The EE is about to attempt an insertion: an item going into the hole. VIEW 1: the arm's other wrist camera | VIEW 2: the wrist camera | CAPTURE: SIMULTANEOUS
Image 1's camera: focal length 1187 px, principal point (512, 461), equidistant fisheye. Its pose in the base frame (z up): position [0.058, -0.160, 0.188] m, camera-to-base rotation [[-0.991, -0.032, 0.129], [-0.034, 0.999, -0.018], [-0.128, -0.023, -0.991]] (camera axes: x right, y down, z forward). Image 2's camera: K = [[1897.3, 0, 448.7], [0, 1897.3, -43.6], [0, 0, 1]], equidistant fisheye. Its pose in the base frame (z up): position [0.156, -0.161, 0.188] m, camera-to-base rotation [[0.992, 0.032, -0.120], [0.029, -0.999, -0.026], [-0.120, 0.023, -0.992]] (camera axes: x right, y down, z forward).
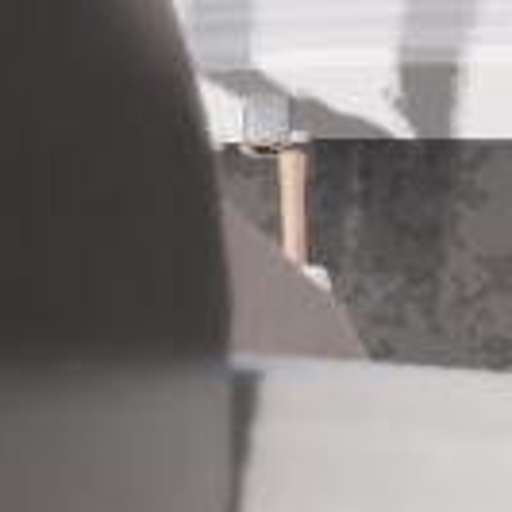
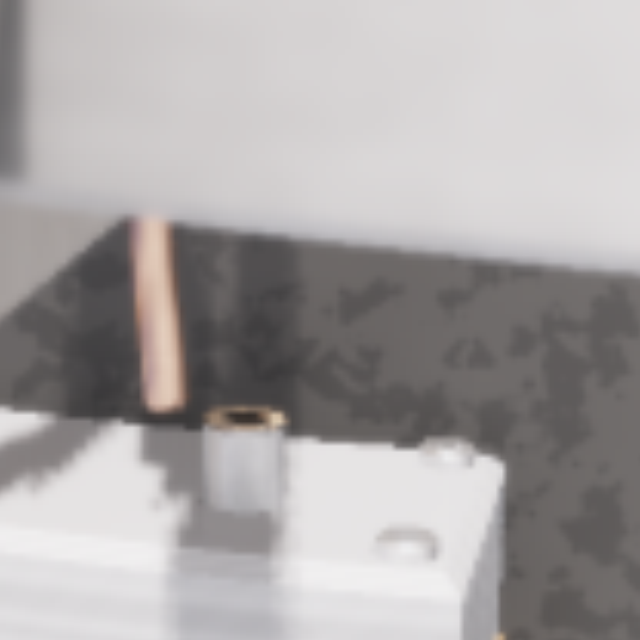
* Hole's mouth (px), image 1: (264, 150)
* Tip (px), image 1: (291, 152)
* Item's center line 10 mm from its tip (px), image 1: (294, 218)
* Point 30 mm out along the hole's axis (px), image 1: (249, 347)
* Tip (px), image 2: (168, 407)
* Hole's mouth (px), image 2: (245, 418)
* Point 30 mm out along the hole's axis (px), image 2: (254, 93)
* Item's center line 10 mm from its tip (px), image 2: (156, 297)
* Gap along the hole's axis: 0.0018 m
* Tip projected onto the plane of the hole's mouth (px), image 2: (168, 426)
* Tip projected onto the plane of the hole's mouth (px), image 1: (292, 140)
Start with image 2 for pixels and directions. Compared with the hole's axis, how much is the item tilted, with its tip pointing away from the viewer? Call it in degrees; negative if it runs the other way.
-3.0
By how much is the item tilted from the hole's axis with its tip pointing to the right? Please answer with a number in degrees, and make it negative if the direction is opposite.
6.8
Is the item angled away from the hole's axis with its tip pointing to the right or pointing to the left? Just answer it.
Right
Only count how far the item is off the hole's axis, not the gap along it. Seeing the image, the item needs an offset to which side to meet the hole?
The right
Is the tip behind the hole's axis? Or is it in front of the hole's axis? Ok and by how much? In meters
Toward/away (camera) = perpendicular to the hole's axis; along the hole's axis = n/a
In front, 0.0033 m
